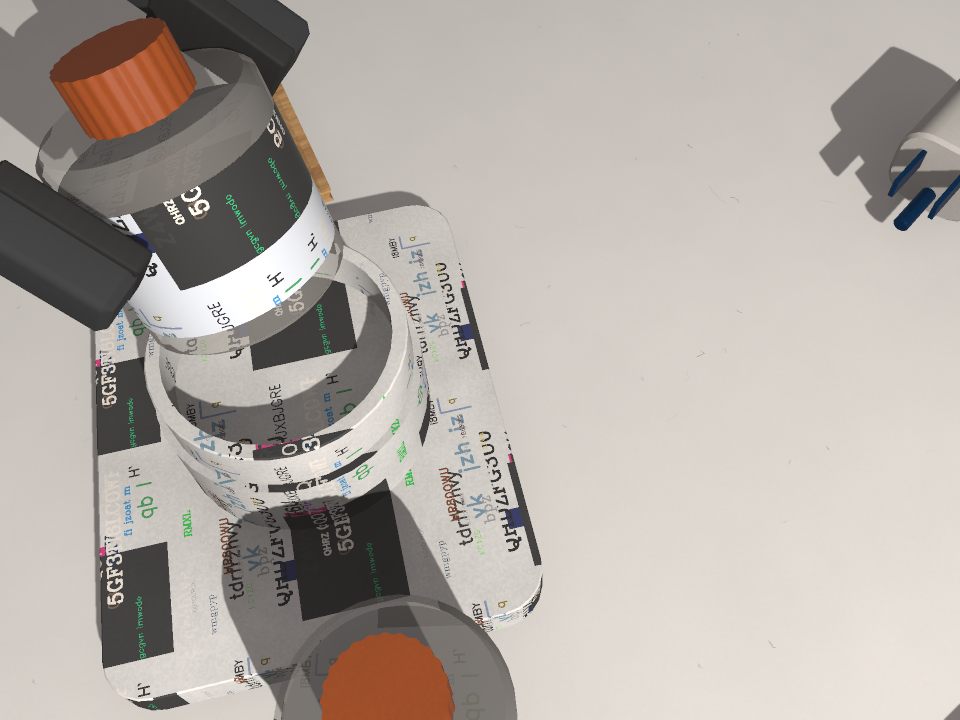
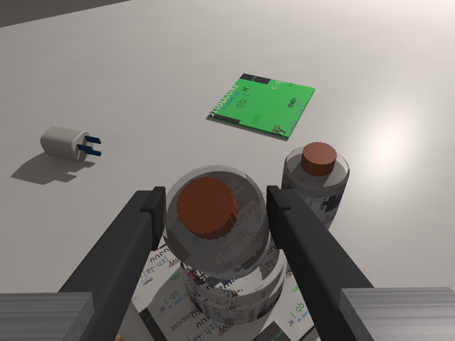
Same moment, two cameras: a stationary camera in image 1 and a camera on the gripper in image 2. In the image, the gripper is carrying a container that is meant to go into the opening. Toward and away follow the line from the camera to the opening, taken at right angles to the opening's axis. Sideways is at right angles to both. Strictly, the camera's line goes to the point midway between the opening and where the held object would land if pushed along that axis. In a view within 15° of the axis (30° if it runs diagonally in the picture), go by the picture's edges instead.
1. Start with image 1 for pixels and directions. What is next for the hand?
Swing the container's top 6° right and 21° towards the camera, pivoting on its bottom. Move the container 4 mm towards the camera. Then slide it straight in.
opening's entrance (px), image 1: (275, 339)
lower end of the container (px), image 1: (249, 287)
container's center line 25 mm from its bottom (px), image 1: (195, 197)
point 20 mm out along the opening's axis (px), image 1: (254, 290)
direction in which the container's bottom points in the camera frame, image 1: [0.30, 0.70, 0.64]
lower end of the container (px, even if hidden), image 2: (228, 236)
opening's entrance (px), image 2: (232, 245)
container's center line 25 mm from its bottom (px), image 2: (220, 225)
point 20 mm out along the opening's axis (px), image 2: (232, 226)
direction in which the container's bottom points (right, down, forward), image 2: [0.18, 0.39, 0.90]
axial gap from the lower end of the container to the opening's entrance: 16 mm
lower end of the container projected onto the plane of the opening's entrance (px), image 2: (229, 251)
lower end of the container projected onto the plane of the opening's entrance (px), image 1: (266, 327)
